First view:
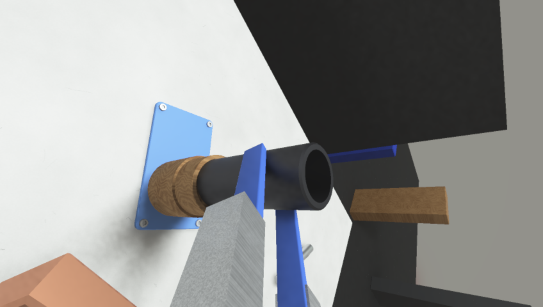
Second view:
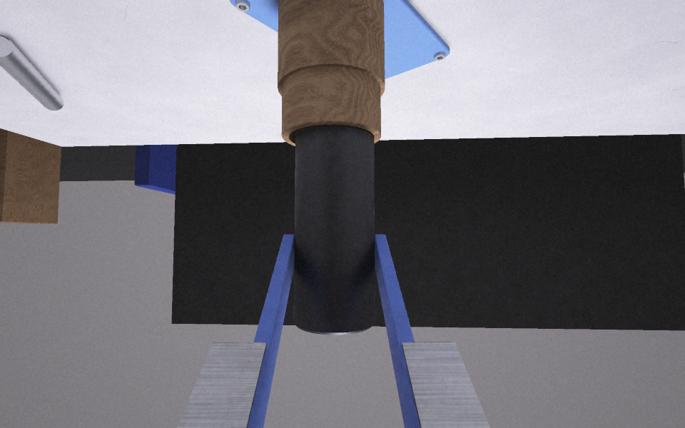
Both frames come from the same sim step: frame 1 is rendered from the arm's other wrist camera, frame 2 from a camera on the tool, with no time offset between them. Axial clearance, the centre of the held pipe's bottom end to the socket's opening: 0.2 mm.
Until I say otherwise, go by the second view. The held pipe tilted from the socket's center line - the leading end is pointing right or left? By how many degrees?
0°
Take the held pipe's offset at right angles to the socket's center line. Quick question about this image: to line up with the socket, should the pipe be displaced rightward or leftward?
It should be displaced leftward.
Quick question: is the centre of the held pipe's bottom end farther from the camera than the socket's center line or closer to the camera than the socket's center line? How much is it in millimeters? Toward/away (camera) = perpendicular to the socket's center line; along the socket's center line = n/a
0 mm
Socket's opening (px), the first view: [219, 184]
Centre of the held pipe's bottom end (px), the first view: [218, 183]
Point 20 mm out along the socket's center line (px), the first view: [237, 183]
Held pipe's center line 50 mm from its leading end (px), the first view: [269, 179]
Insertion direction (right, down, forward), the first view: [-0.77, 0.13, 0.62]
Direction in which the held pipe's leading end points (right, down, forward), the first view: [-0.78, 0.12, 0.62]
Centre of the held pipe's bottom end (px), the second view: [334, 139]
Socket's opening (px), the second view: [331, 138]
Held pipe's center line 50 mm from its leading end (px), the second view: [334, 245]
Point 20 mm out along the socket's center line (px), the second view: [331, 180]
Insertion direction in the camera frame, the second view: [0.00, -1.00, 0.06]
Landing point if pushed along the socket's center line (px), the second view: [334, 138]
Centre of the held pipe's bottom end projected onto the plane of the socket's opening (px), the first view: [218, 183]
